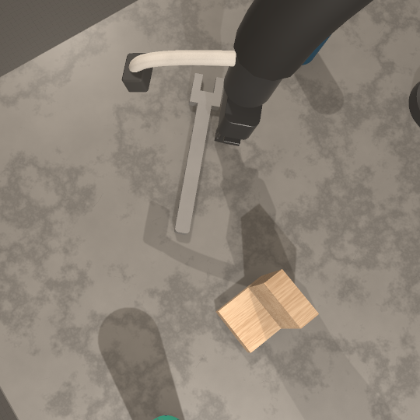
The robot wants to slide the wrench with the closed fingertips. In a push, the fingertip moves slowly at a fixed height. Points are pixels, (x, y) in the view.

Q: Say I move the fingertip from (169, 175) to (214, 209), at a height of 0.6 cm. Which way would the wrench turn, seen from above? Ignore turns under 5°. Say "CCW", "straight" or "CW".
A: CCW
